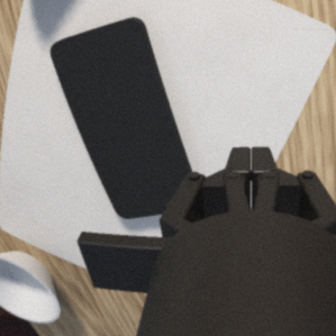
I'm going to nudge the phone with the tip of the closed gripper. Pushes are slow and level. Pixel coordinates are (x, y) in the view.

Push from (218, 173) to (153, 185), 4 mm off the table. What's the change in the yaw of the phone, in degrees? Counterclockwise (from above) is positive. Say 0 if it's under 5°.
-24

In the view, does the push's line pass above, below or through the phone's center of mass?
Below it

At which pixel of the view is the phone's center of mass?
(126, 129)

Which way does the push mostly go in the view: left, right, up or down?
left
